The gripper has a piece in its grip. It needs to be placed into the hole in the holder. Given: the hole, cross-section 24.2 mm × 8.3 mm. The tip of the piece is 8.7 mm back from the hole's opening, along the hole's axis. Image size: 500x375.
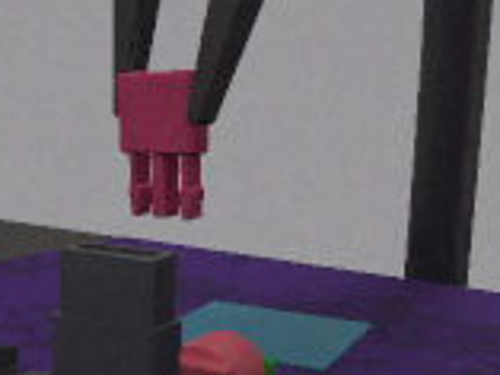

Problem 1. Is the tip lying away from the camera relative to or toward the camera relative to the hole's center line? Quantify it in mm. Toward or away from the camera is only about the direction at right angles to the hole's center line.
Can't tell exactly from this view: somewhere between 2.0 mm toward and 19.0 mm away. I'd look again from closer, or from another side.
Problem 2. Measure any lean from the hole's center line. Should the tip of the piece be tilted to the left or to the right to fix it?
The tip should be tilted to the left.
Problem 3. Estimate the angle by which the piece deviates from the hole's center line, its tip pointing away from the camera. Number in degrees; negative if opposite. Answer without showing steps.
+1
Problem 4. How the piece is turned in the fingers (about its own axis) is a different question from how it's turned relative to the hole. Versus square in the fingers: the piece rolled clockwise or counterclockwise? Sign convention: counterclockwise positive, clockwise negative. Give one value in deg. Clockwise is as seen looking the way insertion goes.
+13
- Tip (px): x=166, y=216
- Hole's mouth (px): x=118, y=250
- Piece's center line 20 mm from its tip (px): x=163, y=146
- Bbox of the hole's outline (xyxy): [76, 243, 161, 256]
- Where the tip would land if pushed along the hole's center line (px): x=165, y=245
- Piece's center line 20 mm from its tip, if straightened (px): x=169, y=146
